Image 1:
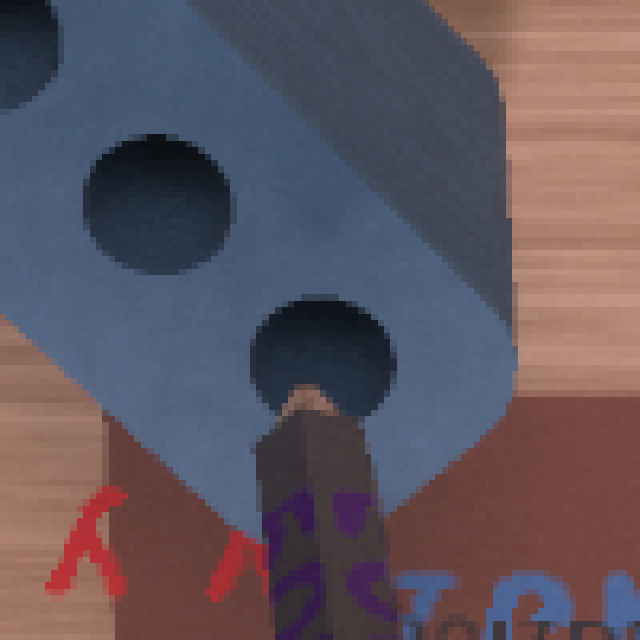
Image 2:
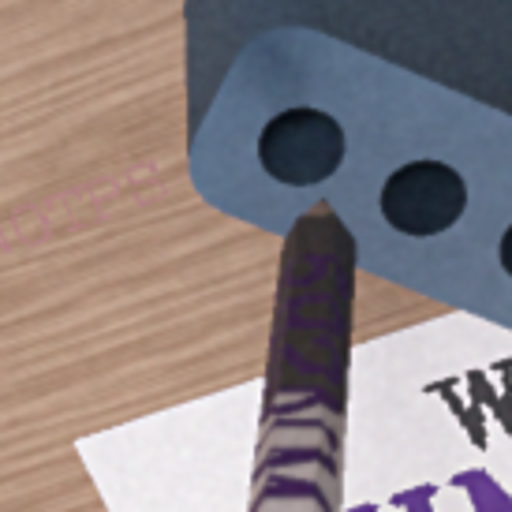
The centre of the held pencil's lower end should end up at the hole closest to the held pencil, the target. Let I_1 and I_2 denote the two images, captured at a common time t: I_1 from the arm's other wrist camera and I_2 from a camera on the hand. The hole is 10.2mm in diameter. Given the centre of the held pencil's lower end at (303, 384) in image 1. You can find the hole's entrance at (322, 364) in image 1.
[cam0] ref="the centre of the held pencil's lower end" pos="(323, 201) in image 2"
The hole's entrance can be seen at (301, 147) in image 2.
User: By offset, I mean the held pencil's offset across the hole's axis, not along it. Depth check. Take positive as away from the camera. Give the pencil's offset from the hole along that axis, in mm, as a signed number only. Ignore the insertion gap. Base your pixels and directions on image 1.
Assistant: -2.8
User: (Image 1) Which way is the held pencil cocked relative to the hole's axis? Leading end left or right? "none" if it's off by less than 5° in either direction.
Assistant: left
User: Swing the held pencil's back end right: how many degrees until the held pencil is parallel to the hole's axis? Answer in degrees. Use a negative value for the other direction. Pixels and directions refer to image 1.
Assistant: -7
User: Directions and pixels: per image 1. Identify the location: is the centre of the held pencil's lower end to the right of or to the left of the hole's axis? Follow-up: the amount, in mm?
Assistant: 1.1 mm left
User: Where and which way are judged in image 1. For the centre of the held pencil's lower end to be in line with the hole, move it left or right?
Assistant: right
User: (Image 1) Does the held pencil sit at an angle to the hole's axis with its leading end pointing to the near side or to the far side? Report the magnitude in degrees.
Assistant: 2° to the near side
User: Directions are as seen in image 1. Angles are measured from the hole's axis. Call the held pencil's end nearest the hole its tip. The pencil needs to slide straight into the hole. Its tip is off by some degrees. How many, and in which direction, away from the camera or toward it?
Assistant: 2 degrees, toward the camera.
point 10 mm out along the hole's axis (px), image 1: (316, 429)
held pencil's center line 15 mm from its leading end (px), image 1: (320, 502)
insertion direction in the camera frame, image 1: [0.00, -0.46, 0.89]
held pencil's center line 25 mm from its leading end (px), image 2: (312, 316)
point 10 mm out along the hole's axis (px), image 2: (308, 186)
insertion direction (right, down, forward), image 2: [0.00, -0.46, 0.89]
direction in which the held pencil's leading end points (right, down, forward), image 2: [0.12, -0.45, 0.88]
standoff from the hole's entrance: 9.1 mm
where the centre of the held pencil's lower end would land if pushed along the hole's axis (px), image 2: (317, 165)
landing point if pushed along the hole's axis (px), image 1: (309, 326)
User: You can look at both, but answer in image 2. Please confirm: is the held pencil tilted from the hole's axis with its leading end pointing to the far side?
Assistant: yes
